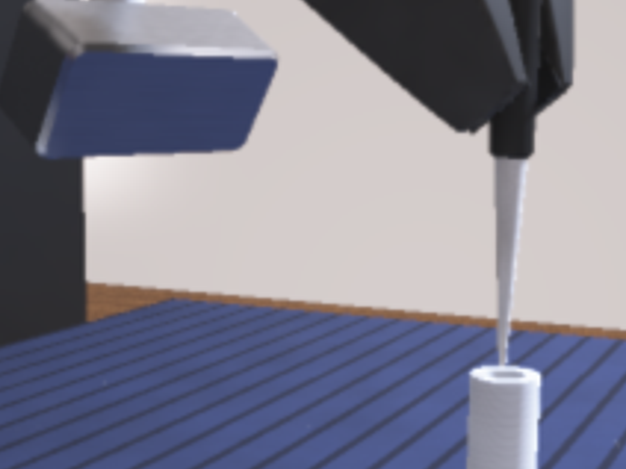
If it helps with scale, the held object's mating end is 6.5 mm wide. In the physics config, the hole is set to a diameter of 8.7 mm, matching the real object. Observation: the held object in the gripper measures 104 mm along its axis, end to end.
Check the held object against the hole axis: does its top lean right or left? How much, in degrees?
Right, 0.2°
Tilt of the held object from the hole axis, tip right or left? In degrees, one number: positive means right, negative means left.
-0.2
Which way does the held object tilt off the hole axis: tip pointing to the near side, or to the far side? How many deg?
Near side, 0.2°
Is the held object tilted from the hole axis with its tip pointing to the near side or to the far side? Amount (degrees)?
Near side, 0.2°
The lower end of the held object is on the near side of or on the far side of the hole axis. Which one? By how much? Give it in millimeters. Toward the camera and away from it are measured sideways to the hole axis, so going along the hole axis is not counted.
Unclear from this view: probably between 3.0 mm to the near side and 9.0 mm to the far side. I'd look again from closer, or from another side.
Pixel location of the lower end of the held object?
(501, 367)
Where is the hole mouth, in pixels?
(505, 374)
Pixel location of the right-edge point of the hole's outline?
(526, 375)
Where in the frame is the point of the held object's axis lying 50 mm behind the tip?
(512, 113)
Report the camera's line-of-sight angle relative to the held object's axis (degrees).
77.7°
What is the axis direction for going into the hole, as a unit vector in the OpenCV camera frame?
[-0.03, 0.98, 0.18]
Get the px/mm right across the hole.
5.0
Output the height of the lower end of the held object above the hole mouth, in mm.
1.5 mm
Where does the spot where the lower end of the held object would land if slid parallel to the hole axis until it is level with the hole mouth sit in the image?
(501, 374)
